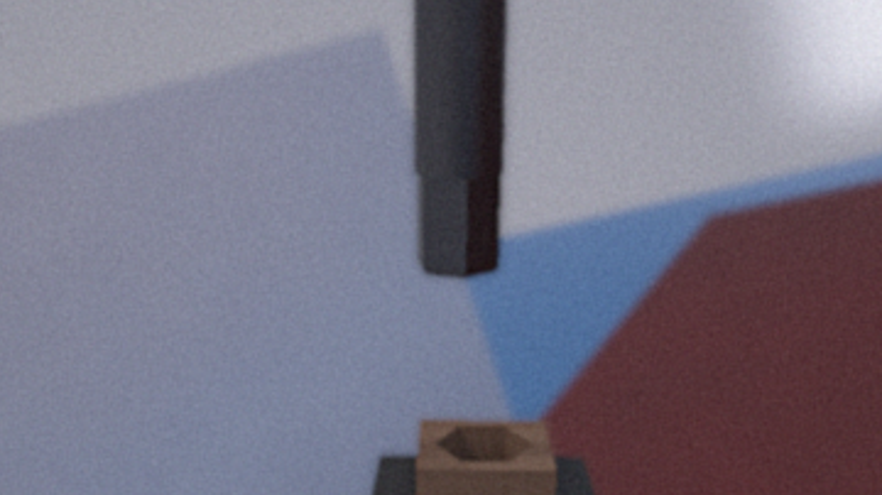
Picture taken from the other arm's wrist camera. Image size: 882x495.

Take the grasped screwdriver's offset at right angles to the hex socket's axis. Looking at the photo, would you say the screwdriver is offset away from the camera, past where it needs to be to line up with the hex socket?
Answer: Yes
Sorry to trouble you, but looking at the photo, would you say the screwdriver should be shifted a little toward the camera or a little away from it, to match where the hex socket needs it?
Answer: toward
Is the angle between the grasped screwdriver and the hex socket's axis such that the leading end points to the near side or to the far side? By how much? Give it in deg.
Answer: 0°
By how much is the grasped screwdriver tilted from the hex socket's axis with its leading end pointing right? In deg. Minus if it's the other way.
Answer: 0
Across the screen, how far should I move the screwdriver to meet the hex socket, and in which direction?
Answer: 3.1 mm to the right
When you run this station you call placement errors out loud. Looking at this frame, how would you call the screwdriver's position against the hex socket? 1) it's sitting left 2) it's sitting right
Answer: 1
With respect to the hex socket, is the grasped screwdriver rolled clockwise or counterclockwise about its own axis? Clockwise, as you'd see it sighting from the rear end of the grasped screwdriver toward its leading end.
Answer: clockwise
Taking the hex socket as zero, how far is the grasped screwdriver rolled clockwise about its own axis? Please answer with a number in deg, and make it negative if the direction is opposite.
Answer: 21
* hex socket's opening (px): [483, 443]
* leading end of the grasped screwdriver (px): [457, 269]
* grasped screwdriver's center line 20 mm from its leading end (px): [459, 67]
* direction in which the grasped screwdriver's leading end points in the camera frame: [-0.01, 0.95, 0.30]
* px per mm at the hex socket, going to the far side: 4.2
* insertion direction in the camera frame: [-0.02, 0.95, 0.30]
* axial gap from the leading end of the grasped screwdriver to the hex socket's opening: 16.0 mm
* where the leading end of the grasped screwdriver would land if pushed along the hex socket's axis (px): [454, 414]
